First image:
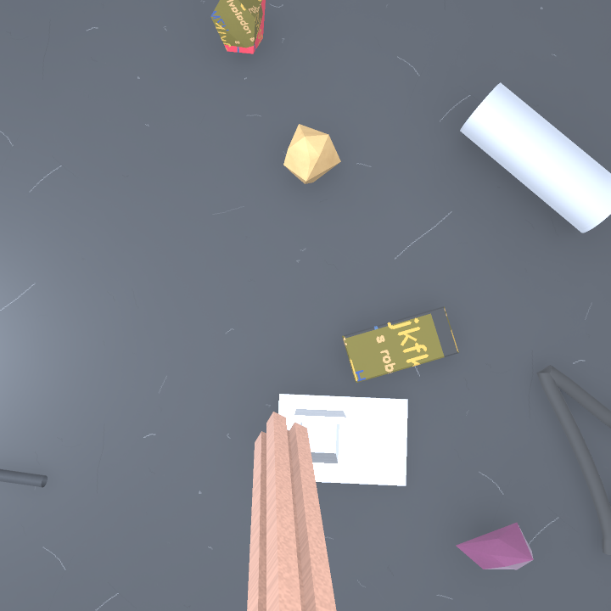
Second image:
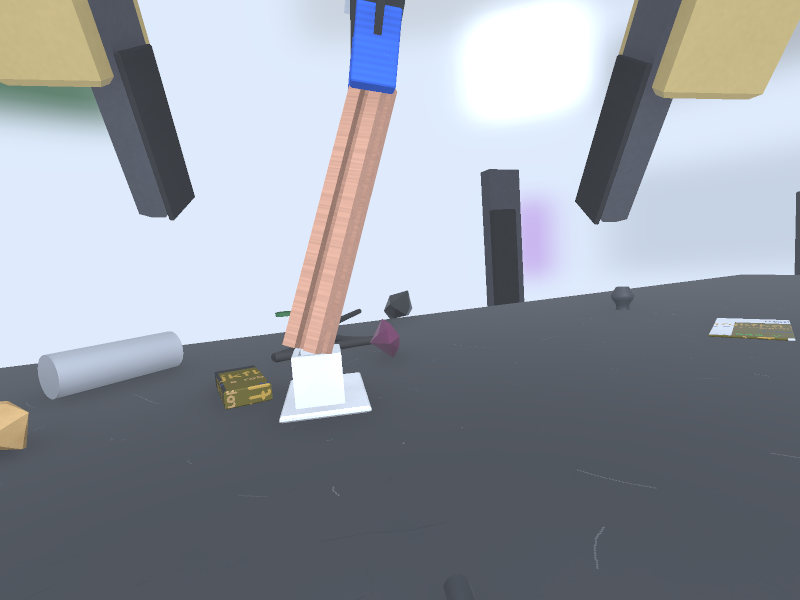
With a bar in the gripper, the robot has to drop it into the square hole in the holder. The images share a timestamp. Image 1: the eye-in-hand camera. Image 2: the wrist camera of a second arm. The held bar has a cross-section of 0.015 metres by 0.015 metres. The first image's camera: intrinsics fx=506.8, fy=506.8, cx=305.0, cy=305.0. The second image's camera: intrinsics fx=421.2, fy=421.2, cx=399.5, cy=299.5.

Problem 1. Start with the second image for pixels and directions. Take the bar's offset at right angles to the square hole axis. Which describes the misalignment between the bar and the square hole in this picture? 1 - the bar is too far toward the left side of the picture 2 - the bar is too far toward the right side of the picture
1
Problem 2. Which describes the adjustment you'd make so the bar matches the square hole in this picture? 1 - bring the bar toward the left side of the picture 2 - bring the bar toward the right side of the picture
2
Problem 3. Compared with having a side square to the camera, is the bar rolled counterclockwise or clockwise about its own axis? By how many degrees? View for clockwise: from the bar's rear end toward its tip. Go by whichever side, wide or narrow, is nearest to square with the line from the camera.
Clockwise, 28°
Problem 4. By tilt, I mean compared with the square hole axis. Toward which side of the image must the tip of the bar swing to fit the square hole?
Right
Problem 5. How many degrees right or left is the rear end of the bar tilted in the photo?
19° right.
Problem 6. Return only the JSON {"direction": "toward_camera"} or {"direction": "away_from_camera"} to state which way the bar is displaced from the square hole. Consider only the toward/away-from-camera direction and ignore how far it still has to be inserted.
{"direction": "toward_camera"}
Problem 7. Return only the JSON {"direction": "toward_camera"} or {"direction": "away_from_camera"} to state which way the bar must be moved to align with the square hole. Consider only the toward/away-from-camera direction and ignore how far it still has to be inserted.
{"direction": "away_from_camera"}
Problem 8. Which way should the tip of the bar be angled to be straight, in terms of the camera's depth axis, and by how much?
Away from the camera, 5°
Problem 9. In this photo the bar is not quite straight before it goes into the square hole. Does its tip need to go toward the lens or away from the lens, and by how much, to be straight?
Away from the lens, 5°
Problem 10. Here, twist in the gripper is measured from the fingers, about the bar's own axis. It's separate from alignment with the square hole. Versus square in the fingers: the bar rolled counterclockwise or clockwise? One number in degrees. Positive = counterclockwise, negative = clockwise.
-28
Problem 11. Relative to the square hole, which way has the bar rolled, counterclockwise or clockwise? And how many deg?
Clockwise, 27°
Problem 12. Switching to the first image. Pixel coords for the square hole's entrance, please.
(319, 443)
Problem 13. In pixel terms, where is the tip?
(280, 435)
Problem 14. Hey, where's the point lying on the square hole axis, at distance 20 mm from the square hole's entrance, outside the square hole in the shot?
(320, 453)
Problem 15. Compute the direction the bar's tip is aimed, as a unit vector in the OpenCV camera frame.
[-0.07, -0.24, 0.97]
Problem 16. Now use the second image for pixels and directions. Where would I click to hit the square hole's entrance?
(316, 350)
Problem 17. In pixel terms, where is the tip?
(307, 349)
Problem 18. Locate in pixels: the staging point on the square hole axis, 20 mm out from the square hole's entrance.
(312, 306)
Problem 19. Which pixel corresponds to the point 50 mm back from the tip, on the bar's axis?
(337, 232)
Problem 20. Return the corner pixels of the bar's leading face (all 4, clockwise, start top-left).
(282, 344), (300, 345), (331, 354), (315, 353)
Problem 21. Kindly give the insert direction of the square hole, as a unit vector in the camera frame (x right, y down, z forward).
[0.07, 0.99, 0.10]
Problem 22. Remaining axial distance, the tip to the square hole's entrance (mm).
3.8 mm
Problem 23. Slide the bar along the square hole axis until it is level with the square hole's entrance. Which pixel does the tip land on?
(308, 358)
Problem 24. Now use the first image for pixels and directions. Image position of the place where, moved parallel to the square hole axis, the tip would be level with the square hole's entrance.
(281, 433)
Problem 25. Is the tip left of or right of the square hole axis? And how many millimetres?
Left, 15.1 mm
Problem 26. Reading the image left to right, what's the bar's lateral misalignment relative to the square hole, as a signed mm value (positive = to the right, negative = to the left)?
-15.1 mm
